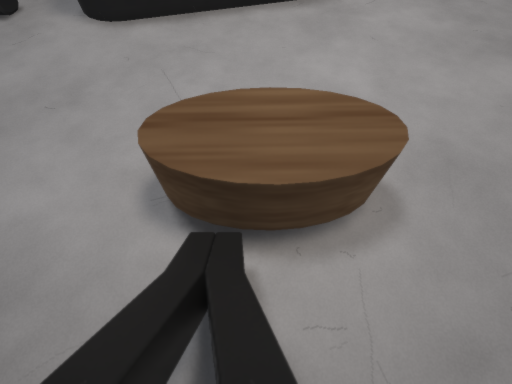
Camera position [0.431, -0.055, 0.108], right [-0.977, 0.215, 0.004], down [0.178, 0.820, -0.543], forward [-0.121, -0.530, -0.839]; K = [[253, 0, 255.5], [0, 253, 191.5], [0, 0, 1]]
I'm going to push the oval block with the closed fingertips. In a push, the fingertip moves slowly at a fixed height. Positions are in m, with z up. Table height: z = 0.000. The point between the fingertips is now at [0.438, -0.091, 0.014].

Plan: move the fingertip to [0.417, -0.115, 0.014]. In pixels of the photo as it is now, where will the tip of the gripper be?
[256, 188]

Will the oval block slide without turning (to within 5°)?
Yes.

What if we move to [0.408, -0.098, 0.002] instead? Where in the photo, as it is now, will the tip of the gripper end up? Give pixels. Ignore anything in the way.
[284, 231]

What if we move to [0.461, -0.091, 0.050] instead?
[106, 220]

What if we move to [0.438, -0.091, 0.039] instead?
[206, 221]

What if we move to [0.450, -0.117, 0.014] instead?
[179, 198]
